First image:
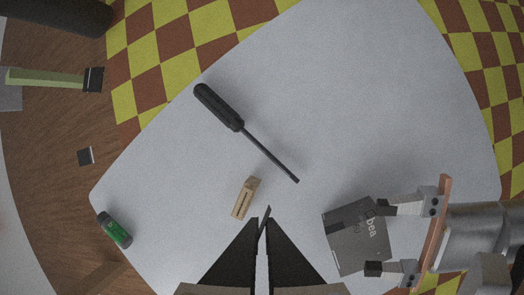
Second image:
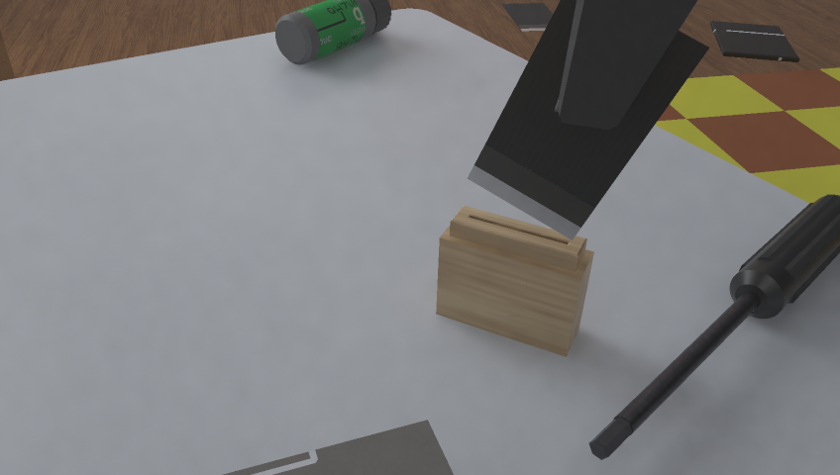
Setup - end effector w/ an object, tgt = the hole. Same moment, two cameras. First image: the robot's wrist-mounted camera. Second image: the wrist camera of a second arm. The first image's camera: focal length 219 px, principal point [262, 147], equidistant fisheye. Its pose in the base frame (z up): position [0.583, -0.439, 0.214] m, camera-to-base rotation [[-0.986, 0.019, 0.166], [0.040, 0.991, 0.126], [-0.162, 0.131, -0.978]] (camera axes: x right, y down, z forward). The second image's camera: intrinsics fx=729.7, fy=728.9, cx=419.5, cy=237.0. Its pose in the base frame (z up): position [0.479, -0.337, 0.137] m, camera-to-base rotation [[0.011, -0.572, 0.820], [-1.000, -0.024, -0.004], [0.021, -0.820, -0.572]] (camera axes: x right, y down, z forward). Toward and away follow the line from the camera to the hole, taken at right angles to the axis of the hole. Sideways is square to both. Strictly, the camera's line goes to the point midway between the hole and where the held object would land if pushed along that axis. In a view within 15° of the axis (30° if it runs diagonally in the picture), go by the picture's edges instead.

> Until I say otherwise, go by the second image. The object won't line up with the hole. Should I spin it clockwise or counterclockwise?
Spin it 2.6° clockwise.
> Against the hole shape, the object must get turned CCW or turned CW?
CW
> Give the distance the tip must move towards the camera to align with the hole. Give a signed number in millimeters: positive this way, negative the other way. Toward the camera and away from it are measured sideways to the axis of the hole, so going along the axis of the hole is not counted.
-23.1
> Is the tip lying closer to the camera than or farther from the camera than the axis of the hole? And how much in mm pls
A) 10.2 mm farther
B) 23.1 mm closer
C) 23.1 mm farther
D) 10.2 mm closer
B
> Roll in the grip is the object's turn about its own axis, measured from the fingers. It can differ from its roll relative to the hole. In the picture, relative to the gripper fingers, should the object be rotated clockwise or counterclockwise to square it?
It should be rotated counterclockwise.
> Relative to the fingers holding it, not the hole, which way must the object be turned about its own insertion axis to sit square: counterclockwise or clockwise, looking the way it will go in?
Counterclockwise
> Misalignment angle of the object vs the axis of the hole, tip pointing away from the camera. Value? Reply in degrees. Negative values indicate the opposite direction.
6.9
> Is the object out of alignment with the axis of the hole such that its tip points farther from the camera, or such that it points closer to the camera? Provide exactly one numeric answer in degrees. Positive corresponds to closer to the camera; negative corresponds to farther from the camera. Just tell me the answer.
-6.9
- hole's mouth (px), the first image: [241, 204]
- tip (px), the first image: [262, 218]
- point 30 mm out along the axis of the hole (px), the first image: [232, 218]
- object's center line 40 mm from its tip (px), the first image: [263, 227]
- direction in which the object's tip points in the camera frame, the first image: [0.00, 0.19, 0.98]
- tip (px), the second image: [519, 208]
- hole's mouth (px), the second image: [517, 228]
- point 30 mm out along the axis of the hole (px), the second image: [530, 123]
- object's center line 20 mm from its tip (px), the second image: [562, 138]
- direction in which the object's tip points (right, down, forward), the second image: [-0.33, 0.66, 0.67]
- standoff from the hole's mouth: 20.7 mm
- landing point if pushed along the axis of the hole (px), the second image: [510, 283]
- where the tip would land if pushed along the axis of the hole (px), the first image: [266, 209]
